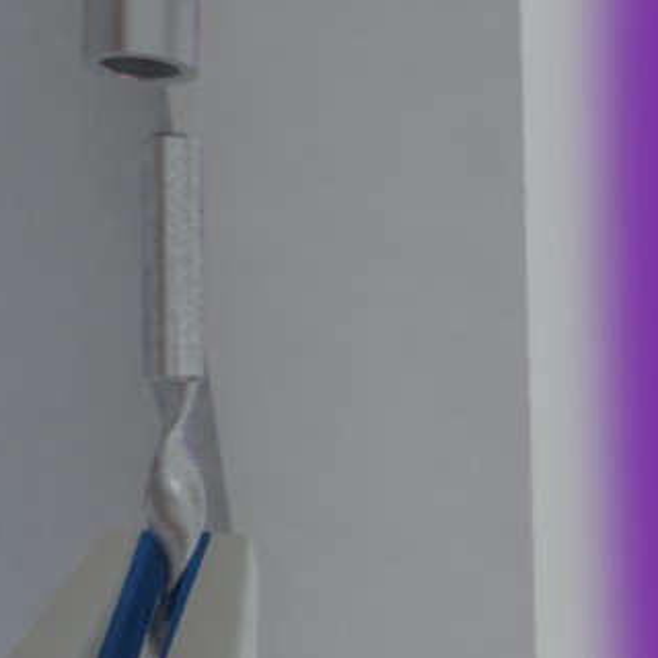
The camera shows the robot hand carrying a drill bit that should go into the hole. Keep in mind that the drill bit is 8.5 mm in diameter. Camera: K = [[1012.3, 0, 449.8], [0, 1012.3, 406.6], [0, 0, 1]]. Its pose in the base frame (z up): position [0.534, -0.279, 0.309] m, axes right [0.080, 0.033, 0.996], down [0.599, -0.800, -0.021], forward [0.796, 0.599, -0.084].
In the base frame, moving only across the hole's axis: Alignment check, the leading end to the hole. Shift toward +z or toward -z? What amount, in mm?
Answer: -z, 5 mm
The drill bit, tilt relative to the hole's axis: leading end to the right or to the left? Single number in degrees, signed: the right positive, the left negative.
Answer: -1
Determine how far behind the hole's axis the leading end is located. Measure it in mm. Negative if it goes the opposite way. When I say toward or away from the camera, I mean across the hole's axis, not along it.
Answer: -4
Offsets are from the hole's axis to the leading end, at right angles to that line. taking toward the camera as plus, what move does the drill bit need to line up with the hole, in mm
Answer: -4 mm
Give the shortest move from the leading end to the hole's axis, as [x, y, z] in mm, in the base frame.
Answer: [1.5, 1.5, -5.5]
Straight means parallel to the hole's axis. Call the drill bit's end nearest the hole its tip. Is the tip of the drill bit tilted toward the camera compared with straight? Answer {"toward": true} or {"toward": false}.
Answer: {"toward": false}
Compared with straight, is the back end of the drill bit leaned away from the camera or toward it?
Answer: Toward the camera
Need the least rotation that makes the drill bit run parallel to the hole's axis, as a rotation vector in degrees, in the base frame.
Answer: [2, 1, 2]
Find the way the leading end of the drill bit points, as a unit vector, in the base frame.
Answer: [-0.60, 0.80, 0.01]
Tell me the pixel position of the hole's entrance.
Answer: (140, 69)
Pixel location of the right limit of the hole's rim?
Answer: (180, 73)
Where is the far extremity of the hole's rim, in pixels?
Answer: (141, 79)
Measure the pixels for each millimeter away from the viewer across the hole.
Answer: 2.0
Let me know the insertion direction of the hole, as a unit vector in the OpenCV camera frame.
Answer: [0.03, -1.00, -0.04]
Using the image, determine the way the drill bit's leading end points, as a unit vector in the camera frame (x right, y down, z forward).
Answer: [-0.01, -1.00, -0.01]
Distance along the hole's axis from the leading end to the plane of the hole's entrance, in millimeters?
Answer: 10 mm
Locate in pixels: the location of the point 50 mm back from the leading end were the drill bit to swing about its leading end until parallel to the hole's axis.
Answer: (165, 494)
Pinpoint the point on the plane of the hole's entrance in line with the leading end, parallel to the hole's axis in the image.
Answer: (173, 64)
